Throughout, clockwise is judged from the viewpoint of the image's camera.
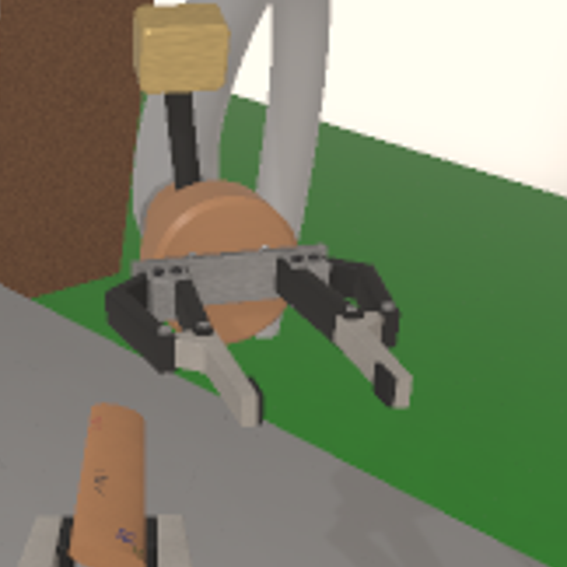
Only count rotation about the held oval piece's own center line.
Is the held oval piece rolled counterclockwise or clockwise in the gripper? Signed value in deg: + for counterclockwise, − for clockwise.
-16
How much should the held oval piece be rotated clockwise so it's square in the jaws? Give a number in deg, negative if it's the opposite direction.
-16
